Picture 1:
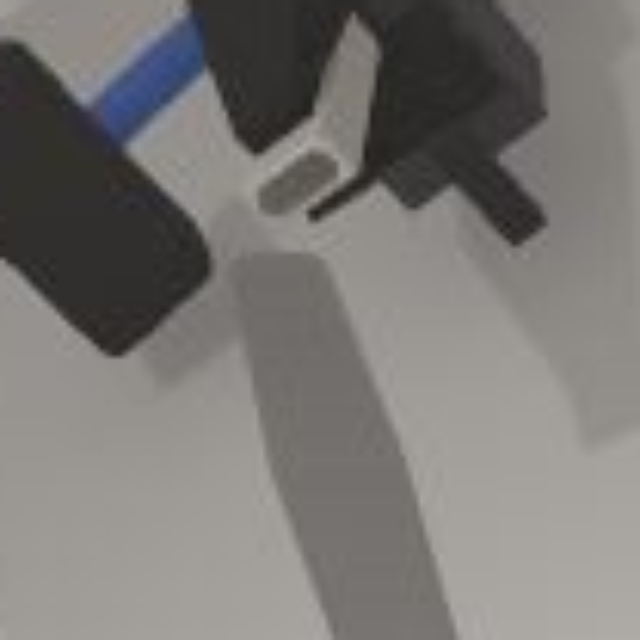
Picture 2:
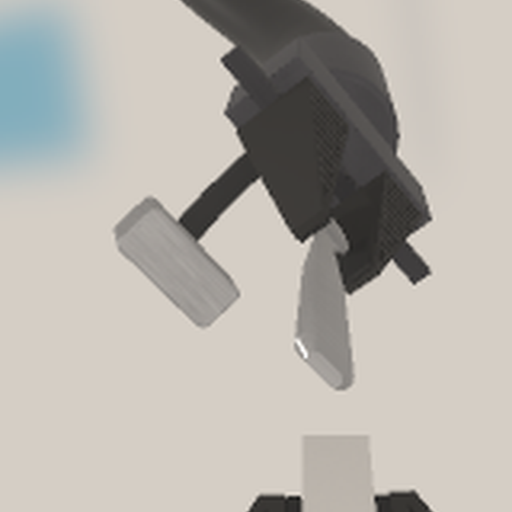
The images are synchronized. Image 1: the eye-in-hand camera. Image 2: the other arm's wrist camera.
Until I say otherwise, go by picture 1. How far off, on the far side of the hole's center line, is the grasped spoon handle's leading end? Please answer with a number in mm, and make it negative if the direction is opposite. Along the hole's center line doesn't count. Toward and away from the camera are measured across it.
-1.9
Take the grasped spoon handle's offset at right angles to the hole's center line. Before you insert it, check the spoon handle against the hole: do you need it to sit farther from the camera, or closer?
Farther
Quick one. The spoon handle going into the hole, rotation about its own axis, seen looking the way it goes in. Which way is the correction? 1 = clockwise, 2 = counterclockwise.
2
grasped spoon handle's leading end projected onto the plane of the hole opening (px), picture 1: x=297, y=173
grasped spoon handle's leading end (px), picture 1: x=276, y=262
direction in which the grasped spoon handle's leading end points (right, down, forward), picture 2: [0.08, 0.05, -1.00]
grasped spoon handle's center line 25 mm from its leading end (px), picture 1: x=296, y=330
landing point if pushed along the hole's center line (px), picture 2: x=327, y=482
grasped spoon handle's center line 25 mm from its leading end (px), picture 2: x=324, y=325
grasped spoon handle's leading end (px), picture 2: x=324, y=369
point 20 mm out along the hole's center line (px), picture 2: x=333, y=389
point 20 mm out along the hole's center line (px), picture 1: x=281, y=249
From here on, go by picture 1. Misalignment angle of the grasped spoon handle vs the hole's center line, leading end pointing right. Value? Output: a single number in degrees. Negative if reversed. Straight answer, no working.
-9.8
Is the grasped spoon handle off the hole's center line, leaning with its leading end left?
yes
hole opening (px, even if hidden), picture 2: x=336, y=476
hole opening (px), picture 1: x=297, y=184
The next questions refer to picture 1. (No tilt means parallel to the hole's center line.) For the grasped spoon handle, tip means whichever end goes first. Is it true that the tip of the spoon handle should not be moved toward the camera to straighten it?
No
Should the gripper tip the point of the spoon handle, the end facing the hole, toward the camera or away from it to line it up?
Toward the camera
